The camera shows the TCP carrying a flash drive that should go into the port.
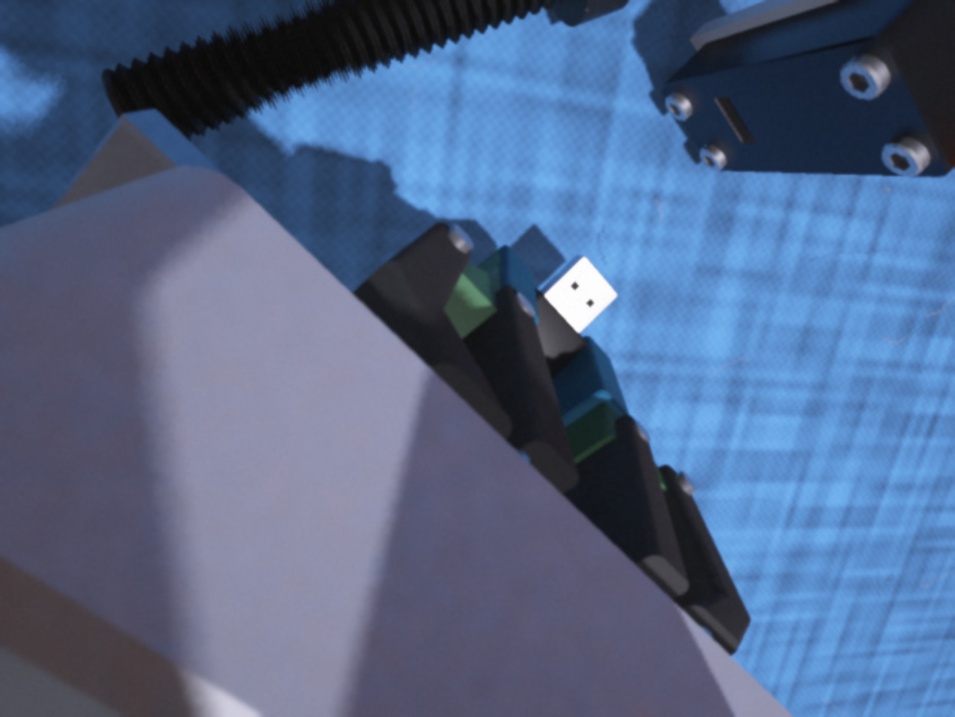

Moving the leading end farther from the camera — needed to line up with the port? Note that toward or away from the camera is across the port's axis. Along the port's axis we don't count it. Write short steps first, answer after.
Leading end at (598, 274), port at (735, 121)
Gap along the axis ≈ 42.9 mm
Pushed straight in, it lands at (744, 133)
Its miss has a component of 2.8 px farther from the camera
Scale that way ≈ 2.43 px/mm
Offset = 2.8 / 2.43 = 1.2 mm
So: No
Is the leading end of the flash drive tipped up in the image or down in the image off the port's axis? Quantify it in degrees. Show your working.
Leading end at (598, 274)
10 mm back along its center line: (564, 306)
If it were straight, that would be at (564, 306)
The difference has a component of 0.2 px down in the image
At about 4.6 px/mm, that's 0.2 / 4.6 = 0.0 mm
Its tail end leans asin(0.0 / 10) = 0° that way
So: 0°
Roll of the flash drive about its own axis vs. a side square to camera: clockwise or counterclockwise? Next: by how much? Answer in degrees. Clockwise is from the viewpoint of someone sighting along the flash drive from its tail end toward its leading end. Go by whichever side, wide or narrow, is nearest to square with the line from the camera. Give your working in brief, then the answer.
Across its leading end, its midline runs from (580, 254) to (614, 293)
Square to the camera, that would run from (578, 254) to (617, 294)
So it's rolled about 21° clockwise
So: 21° clockwise
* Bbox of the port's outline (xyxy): [713, 96, 757, 144]
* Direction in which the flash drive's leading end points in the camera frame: [0.72, -0.70, -0.05]
